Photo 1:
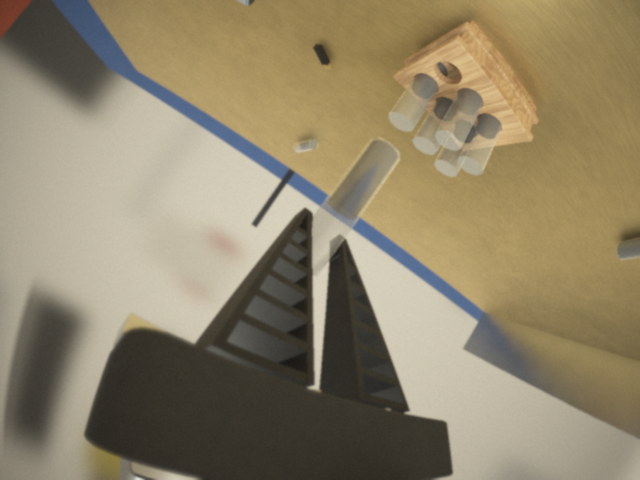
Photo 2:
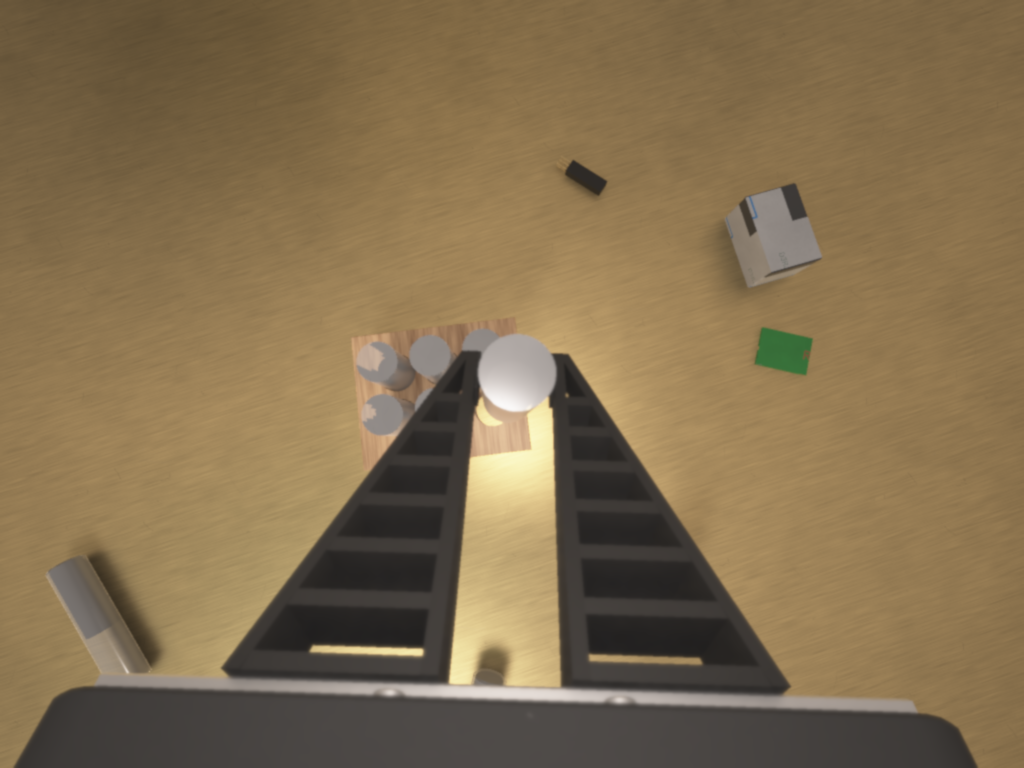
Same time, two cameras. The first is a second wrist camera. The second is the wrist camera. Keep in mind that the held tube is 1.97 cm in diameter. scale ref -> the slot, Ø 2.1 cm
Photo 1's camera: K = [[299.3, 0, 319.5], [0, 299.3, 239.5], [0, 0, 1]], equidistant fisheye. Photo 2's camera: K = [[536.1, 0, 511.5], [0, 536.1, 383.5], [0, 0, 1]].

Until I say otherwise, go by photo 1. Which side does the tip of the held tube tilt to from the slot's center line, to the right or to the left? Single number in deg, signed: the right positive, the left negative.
2

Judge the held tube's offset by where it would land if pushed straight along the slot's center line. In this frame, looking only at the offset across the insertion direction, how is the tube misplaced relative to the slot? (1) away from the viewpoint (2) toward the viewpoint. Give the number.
2

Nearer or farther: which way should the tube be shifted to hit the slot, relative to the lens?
Farther
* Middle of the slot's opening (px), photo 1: (448, 73)
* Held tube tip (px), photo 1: (386, 148)
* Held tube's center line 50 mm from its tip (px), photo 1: (334, 219)
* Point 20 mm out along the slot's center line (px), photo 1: (437, 90)
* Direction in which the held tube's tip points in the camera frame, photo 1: [0.58, -0.81, 0.10]
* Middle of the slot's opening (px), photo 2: (492, 406)
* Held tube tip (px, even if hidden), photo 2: (507, 398)
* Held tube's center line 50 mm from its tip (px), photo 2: (512, 384)
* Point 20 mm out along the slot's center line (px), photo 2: (491, 404)
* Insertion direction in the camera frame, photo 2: [0.00, 0.10, 1.00]
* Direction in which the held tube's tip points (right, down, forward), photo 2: [-0.04, 0.11, 0.99]
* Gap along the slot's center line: 82.8 mm
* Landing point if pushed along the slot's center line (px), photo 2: (508, 409)
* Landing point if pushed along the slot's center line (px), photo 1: (441, 62)

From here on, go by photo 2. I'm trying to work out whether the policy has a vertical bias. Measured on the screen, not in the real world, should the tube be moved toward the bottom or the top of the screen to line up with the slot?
Top

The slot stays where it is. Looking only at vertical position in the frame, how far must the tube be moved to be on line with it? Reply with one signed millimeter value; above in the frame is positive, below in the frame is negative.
+1.2 mm
